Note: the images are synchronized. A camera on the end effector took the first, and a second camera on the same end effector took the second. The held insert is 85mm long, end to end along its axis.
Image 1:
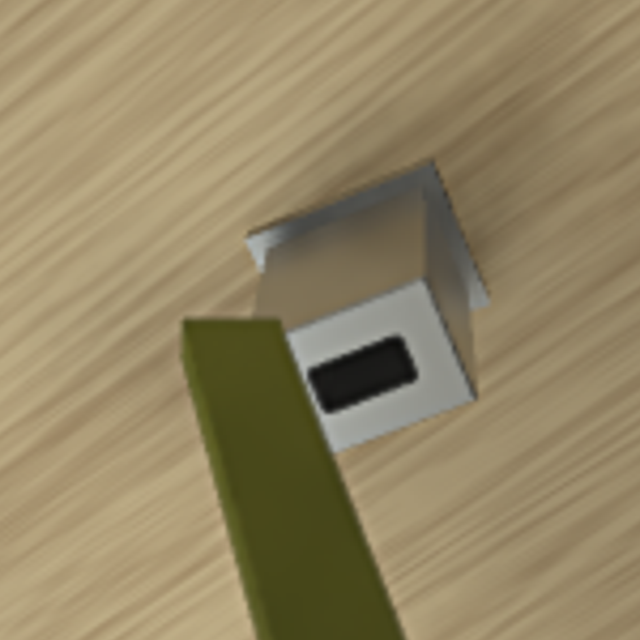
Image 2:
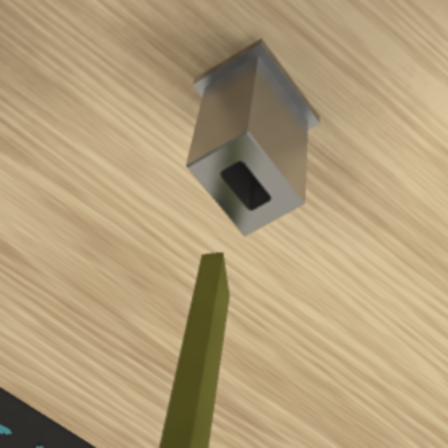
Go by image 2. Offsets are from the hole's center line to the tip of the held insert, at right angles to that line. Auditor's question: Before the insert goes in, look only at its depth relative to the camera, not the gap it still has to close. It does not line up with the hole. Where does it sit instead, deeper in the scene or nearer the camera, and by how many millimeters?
Deeper in the scene, 14.6 mm

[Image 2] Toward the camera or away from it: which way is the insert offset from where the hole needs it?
Away

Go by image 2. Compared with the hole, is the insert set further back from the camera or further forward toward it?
Further back

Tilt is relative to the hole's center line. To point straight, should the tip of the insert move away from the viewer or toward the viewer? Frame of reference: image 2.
toward

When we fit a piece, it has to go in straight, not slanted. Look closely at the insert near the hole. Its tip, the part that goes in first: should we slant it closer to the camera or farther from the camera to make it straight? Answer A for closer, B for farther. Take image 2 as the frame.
A

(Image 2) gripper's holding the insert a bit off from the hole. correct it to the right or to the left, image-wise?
to the right

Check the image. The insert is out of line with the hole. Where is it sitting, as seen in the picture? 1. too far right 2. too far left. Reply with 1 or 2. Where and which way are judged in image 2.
2

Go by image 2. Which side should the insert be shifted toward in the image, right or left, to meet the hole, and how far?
Right, 3.3 mm

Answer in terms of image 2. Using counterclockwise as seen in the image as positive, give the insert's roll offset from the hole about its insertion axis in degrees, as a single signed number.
-27
